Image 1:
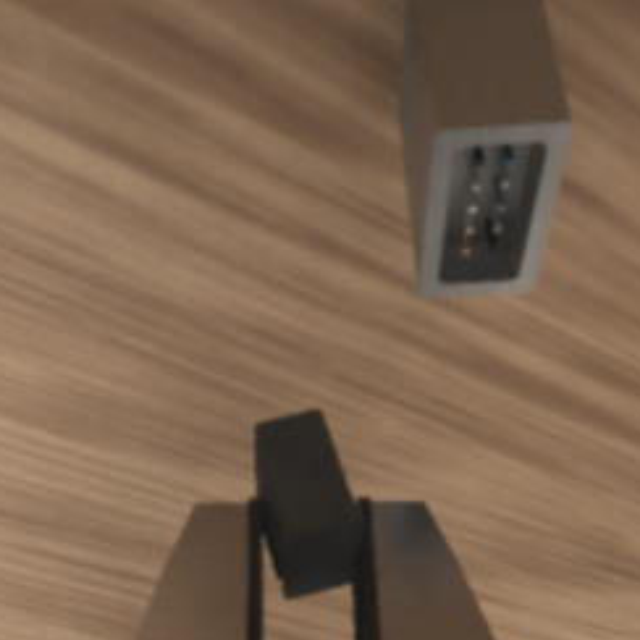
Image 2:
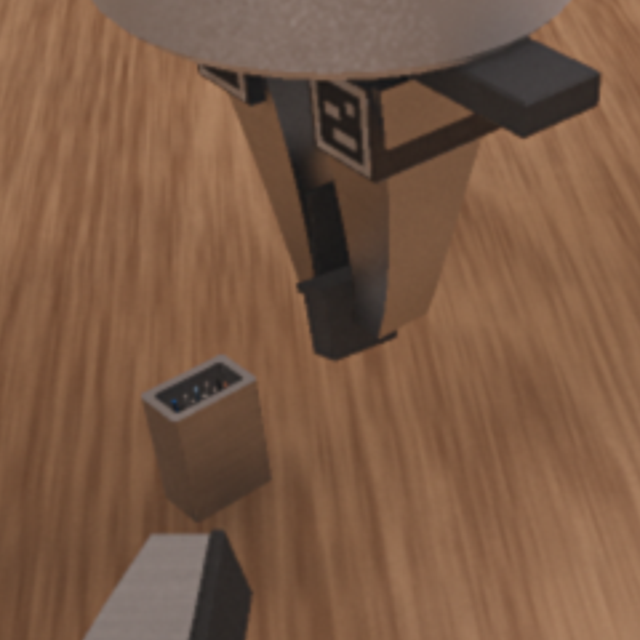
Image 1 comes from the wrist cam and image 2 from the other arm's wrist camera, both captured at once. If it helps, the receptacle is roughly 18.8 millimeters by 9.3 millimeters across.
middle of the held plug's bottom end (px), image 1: (286, 451)
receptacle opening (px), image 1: (488, 218)
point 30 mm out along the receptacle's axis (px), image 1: (526, 449)
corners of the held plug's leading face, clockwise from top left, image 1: (253, 422), (321, 405), (314, 478), (254, 493)
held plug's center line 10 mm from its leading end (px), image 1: (308, 519)
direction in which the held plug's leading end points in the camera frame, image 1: [-0.26, -0.88, 0.39]
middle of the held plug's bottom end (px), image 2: (356, 345)
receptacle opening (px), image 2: (199, 386)
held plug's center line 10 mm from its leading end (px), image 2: (349, 301)
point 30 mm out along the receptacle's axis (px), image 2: (175, 268)
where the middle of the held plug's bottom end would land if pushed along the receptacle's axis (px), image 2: (358, 380)
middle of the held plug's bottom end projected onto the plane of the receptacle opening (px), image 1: (284, 393)

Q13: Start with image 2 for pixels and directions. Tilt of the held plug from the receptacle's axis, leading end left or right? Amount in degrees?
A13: 3° right

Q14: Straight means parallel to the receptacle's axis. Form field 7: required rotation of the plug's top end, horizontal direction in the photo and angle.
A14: Right, 3°

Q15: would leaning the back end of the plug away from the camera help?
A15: no

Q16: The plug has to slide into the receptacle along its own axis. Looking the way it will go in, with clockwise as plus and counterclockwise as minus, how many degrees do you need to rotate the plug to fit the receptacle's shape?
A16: -3°

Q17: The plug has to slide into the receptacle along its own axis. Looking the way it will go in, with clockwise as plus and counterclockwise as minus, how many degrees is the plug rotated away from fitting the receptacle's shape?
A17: +3°

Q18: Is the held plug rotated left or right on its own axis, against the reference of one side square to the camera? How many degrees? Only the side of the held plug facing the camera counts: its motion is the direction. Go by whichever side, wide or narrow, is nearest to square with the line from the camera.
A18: 34° right

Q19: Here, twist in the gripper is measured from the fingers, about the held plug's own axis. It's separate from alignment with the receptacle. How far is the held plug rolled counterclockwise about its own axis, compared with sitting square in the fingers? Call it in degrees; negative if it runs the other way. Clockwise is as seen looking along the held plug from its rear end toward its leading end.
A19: -1

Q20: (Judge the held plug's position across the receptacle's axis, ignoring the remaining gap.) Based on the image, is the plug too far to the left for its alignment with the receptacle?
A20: No

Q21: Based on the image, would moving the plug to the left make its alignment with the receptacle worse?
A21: No

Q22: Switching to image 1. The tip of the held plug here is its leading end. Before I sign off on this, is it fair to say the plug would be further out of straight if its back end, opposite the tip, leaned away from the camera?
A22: Yes

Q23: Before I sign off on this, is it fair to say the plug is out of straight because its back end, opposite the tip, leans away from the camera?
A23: Yes
